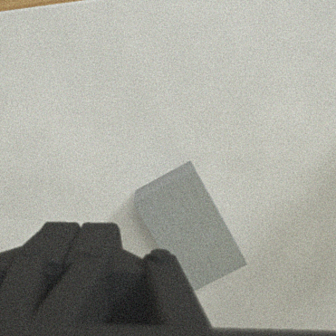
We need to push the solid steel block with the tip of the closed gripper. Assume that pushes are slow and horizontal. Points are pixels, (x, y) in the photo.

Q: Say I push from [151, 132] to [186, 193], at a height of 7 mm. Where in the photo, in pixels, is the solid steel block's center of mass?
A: [189, 225]

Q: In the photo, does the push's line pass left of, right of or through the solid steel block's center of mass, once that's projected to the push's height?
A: Right of it

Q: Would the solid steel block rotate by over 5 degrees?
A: Yes
